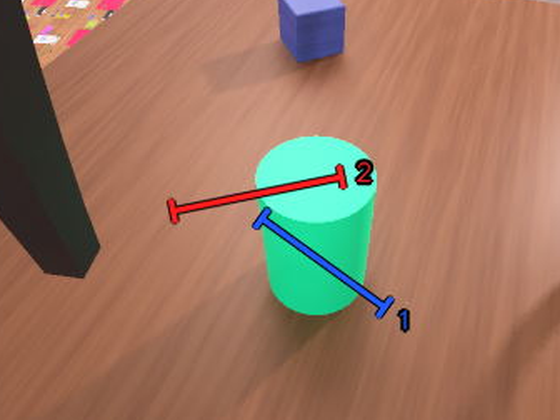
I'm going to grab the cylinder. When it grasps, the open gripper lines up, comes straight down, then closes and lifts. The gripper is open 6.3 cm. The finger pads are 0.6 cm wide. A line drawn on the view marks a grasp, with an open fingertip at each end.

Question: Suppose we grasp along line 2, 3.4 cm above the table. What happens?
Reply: A finger catches its edge, and pushes it aside.
